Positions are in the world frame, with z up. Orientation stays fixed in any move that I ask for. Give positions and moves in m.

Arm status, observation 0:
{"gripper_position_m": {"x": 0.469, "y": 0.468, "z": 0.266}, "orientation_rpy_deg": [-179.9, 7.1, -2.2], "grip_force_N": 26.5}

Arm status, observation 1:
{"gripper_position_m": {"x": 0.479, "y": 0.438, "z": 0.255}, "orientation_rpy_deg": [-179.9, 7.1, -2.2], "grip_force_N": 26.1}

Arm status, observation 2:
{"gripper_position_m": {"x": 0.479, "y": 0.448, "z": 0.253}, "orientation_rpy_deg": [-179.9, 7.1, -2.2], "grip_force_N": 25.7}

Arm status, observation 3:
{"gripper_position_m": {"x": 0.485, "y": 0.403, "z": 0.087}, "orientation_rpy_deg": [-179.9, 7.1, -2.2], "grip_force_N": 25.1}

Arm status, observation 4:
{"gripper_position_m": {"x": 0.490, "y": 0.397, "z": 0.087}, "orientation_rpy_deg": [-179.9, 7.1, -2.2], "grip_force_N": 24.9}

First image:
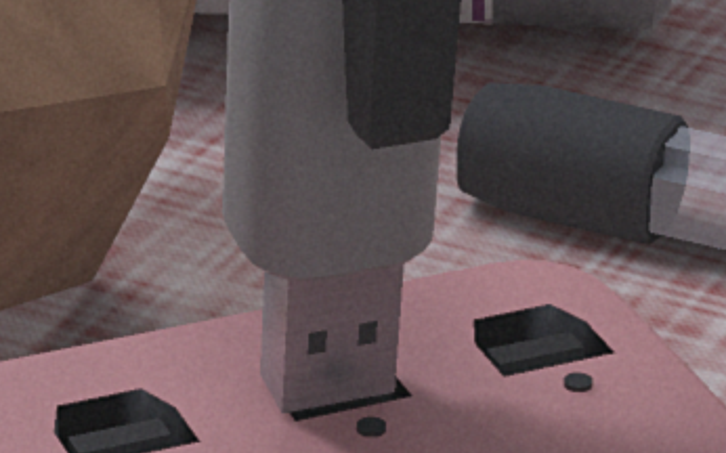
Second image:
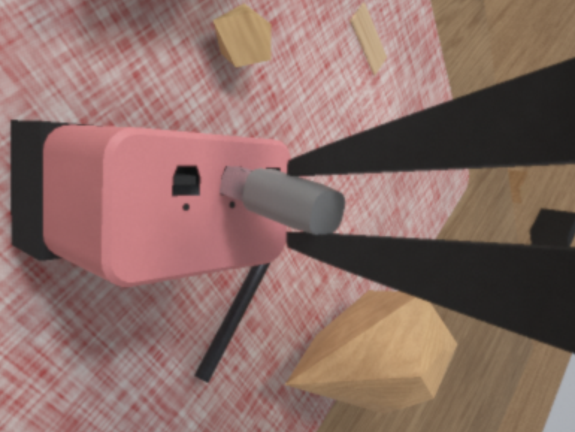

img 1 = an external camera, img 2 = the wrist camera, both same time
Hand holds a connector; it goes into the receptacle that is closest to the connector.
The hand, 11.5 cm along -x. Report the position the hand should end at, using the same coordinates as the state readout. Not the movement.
{"x": 0.375, "y": 0.397, "z": 0.087}
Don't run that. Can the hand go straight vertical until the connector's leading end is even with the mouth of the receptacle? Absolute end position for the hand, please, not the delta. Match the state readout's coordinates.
{"x": 0.490, "y": 0.397, "z": 0.086}
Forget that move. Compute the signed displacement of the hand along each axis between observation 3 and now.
{"x": 0.005, "y": -0.006, "z": 0.000}
